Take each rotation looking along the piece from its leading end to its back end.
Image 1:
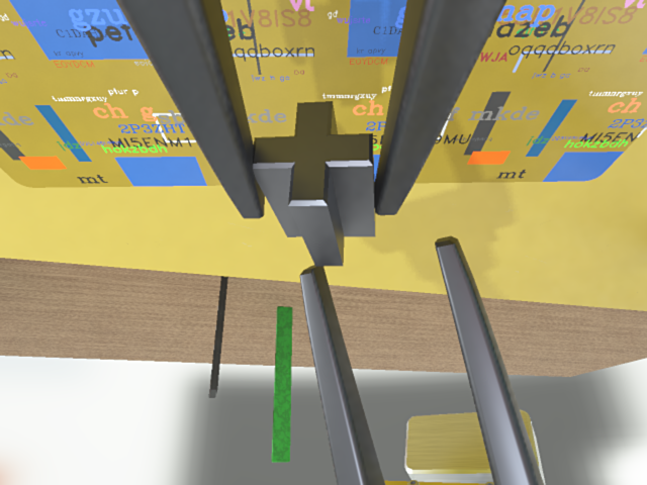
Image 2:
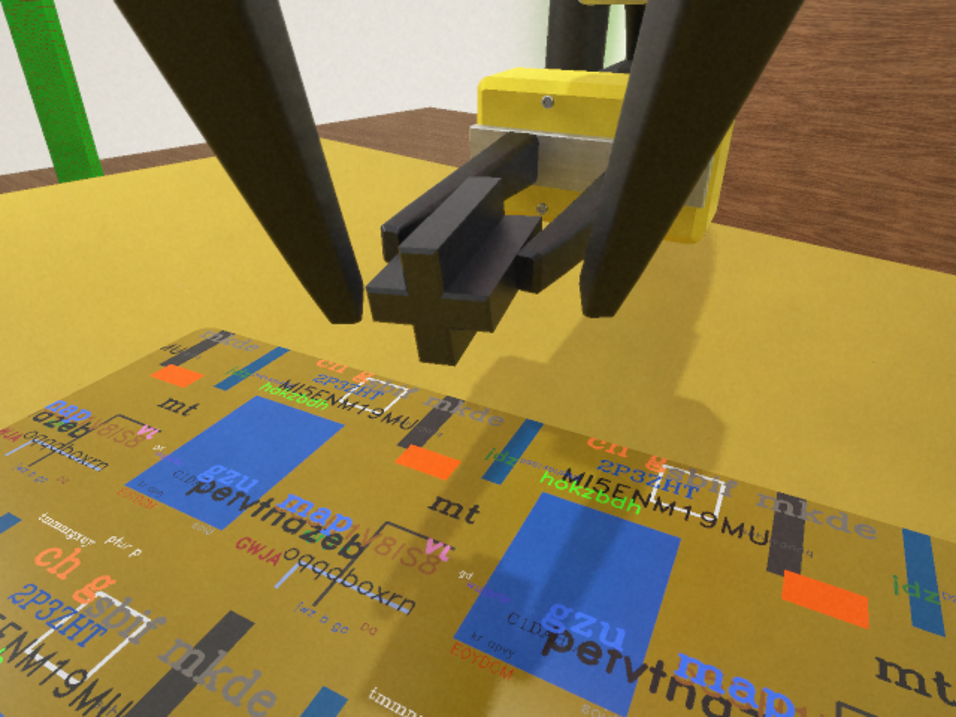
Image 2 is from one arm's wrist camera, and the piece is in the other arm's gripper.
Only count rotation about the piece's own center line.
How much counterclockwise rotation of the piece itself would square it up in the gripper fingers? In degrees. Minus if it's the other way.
-4
